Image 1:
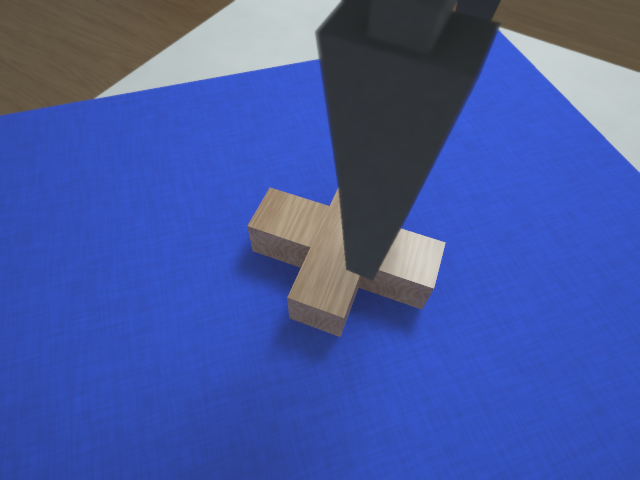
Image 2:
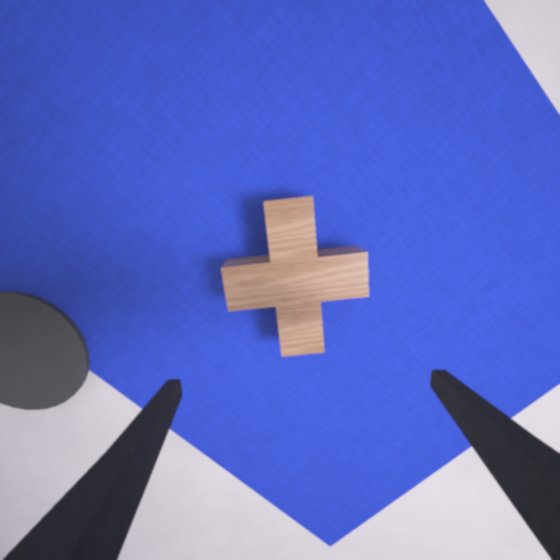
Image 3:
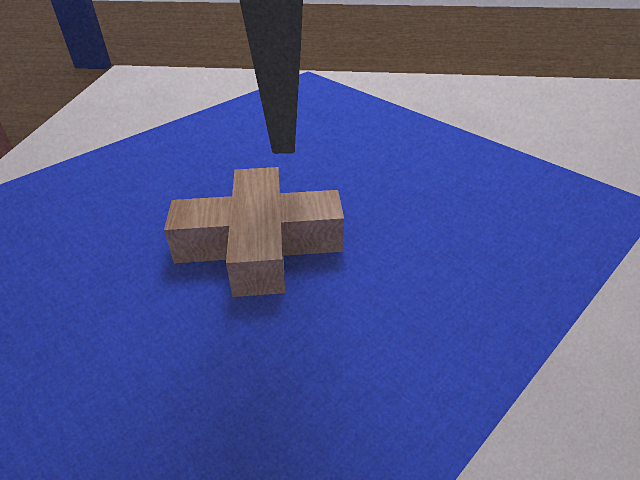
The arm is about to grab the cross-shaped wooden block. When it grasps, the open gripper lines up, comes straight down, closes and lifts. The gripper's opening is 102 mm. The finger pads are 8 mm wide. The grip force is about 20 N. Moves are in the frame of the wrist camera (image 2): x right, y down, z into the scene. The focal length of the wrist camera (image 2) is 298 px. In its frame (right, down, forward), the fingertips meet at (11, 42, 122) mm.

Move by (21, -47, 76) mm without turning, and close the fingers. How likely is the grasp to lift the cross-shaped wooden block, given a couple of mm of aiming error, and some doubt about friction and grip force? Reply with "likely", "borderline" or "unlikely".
unlikely

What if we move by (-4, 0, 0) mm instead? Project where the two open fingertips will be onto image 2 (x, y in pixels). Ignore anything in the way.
(172, 386) and (421, 377)

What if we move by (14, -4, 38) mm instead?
(231, 353) and (421, 347)
